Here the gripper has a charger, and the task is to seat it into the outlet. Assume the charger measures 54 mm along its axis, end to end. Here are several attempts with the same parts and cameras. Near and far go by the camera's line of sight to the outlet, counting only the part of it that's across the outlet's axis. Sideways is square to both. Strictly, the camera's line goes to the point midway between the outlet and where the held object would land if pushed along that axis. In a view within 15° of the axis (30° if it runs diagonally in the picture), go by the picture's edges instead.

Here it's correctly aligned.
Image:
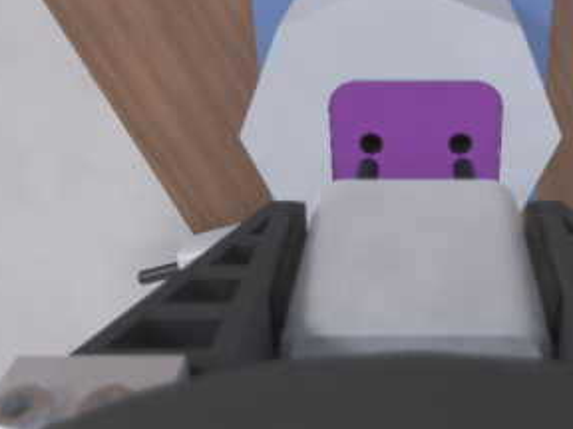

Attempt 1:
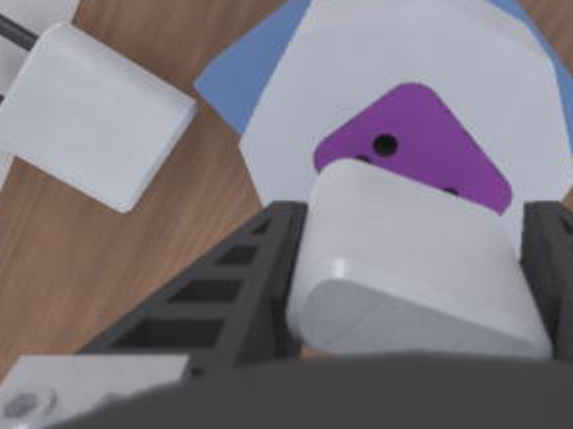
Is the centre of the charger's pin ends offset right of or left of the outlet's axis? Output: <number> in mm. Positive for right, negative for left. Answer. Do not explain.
-1.9
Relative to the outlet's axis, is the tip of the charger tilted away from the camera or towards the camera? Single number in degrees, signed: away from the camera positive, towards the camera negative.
5
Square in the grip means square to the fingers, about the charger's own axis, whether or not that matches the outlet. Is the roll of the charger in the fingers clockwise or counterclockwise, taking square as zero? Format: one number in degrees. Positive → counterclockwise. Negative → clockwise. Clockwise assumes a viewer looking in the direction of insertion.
-23
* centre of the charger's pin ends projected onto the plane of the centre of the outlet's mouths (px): [405, 179]
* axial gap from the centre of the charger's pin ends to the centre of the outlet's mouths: 0.5 mm

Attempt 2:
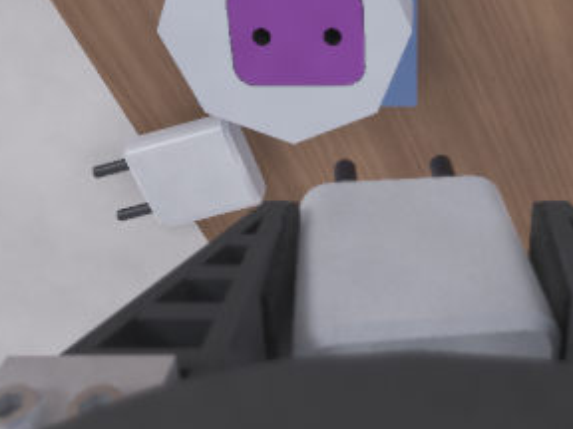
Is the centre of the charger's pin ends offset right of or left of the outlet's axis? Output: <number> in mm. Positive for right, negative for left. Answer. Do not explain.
28.3
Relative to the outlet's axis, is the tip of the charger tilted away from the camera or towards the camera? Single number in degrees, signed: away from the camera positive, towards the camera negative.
2
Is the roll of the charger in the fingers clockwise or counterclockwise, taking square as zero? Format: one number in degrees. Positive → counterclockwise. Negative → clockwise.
-1
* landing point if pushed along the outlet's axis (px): [399, 62]
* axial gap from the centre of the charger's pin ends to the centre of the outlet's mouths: 56.9 mm

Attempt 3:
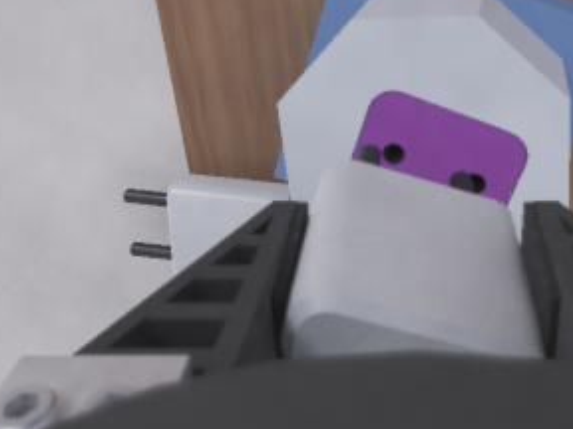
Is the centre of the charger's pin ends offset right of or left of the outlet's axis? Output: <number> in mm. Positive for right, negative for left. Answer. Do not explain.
-3.9
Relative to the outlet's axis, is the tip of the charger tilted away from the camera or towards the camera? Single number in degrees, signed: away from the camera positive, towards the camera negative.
-1
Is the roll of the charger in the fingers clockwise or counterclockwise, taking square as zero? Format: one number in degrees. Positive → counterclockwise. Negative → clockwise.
-18
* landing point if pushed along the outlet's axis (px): [424, 139]
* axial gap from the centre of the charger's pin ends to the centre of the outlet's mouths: 13.4 mm

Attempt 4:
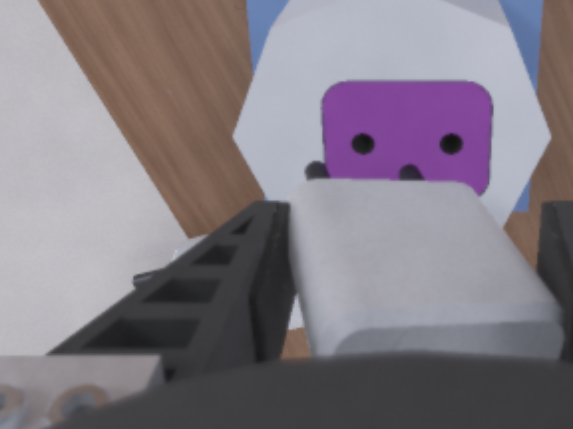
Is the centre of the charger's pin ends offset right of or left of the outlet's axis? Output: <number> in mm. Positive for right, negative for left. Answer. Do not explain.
-8.7
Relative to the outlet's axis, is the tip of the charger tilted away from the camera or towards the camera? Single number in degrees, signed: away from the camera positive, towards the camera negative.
2
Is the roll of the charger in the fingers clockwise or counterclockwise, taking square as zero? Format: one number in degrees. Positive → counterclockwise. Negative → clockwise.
-10
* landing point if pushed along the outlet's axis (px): [366, 144]
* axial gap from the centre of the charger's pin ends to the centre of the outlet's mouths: 12.4 mm

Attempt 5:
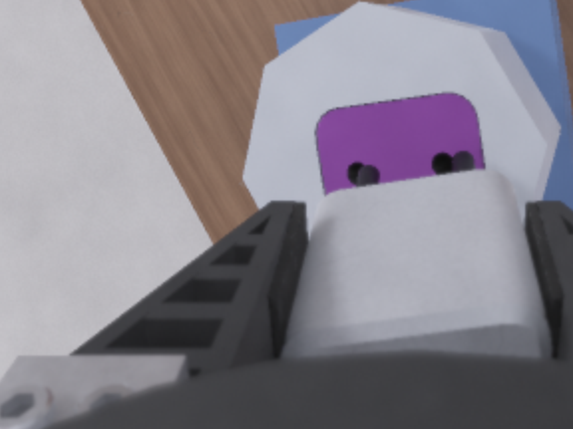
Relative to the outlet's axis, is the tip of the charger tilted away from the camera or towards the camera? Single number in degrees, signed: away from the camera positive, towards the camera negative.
5
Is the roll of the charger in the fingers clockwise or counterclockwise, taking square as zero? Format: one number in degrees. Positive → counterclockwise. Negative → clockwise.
10
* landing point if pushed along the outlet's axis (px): [422, 162]
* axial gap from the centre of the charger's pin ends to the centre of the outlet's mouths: 4.7 mm

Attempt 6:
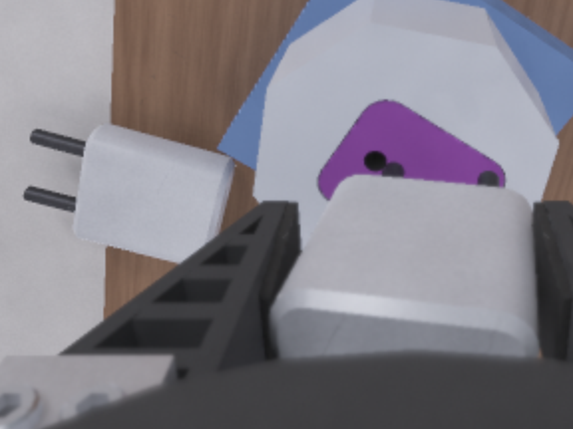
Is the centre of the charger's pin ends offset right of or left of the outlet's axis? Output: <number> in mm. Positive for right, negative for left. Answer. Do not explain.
6.3
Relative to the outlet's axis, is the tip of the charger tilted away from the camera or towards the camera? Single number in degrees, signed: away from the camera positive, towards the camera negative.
4
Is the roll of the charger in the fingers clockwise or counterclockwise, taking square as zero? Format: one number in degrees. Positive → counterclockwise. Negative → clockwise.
-2
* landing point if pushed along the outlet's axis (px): [439, 148]
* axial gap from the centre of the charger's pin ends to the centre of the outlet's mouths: 11.6 mm

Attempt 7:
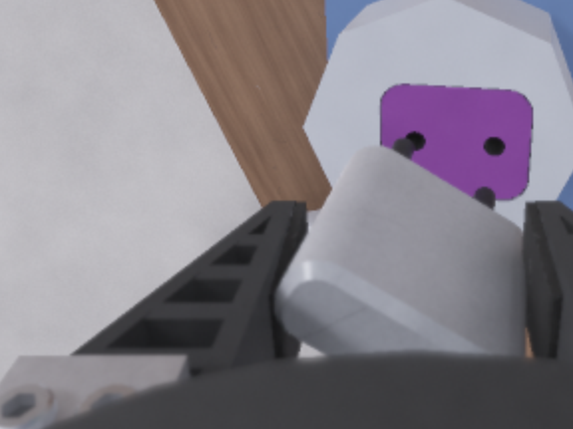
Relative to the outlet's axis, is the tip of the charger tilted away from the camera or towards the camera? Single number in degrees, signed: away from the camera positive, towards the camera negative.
0
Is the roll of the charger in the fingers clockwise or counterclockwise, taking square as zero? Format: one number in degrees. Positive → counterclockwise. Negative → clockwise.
-30
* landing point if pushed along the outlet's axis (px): [458, 119]
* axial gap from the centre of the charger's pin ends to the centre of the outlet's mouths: 27.2 mm
